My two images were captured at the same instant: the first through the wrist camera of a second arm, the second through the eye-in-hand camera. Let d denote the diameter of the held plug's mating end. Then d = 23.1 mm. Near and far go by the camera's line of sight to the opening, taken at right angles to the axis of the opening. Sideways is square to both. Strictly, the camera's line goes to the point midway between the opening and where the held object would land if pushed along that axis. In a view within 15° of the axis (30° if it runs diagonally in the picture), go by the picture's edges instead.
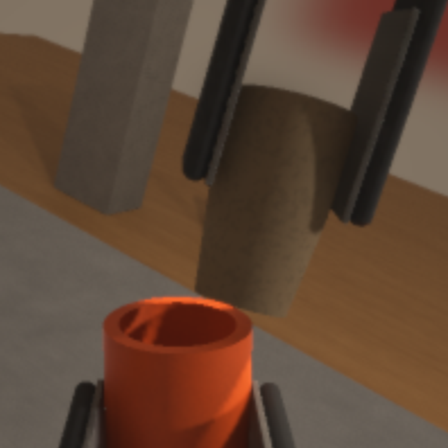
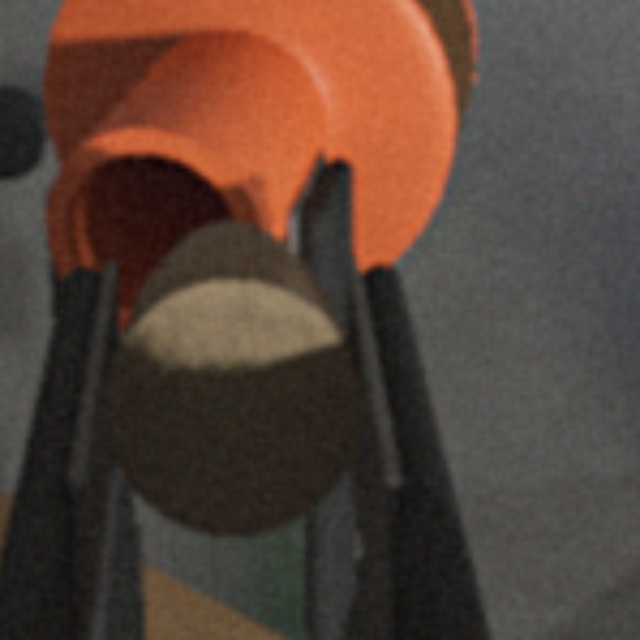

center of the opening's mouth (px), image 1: (177, 322)
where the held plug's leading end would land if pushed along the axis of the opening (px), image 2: (243, 273)
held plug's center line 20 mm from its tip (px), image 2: (232, 345)
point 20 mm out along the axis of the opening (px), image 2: (98, 314)
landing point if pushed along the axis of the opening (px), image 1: (239, 330)
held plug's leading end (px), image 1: (239, 303)
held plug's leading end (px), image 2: (232, 294)
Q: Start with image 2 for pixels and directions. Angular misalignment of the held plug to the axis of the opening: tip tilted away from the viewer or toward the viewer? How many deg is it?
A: 19 degrees away
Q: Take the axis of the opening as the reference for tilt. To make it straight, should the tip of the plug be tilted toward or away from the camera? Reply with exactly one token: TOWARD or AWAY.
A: TOWARD
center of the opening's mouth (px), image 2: (152, 237)
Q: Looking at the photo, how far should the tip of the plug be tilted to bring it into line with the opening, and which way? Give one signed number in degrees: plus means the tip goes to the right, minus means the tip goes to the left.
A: 6°
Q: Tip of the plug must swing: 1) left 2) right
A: 2
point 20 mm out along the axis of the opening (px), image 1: (177, 225)
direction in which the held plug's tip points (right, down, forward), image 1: [-0.26, 0.96, 0.00]
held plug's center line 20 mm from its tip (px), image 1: (267, 202)
